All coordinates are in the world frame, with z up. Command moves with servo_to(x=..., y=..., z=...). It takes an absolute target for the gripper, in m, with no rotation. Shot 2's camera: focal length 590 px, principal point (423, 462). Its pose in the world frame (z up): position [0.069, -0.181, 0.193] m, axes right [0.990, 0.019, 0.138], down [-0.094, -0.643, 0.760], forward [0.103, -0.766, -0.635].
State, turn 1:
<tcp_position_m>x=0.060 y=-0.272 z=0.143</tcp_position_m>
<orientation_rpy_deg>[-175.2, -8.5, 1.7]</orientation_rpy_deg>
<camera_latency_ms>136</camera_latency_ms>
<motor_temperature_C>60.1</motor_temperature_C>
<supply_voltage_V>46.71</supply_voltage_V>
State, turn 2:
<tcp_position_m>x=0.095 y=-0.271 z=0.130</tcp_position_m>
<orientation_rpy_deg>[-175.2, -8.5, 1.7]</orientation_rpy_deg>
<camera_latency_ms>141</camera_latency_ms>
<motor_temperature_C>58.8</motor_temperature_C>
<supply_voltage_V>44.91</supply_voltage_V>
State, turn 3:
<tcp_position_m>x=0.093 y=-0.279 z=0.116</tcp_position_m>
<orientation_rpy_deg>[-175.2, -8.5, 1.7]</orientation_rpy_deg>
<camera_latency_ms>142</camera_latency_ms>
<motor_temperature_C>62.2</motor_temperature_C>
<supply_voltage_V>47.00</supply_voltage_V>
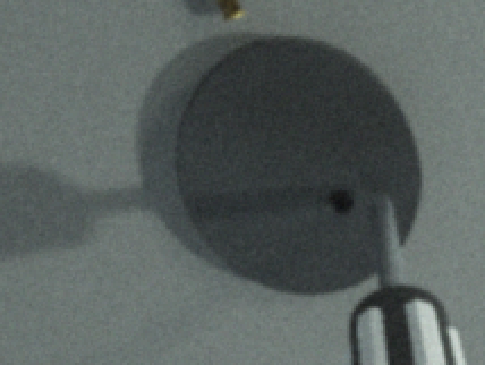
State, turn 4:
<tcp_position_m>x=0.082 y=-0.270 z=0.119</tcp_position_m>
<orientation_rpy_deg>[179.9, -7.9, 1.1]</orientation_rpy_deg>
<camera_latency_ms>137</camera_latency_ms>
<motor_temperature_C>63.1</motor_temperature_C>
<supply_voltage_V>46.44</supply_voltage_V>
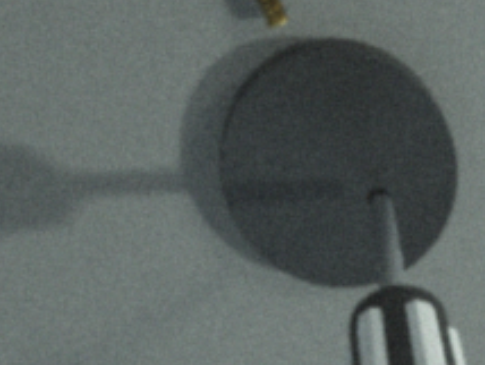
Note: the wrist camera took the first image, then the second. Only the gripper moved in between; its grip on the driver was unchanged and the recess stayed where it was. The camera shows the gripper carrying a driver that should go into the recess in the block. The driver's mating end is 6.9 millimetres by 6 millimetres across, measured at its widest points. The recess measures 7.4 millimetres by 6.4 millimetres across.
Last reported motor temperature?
63.1 C
